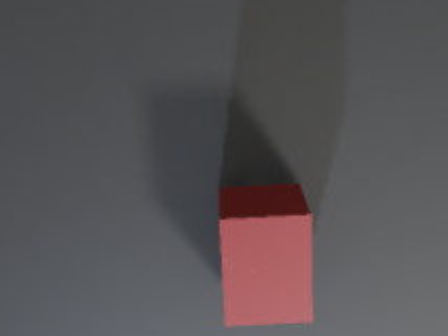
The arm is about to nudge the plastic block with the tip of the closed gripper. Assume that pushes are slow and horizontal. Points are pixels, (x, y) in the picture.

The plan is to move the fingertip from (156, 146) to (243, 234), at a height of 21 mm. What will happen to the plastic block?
It slides along with almost no turn.
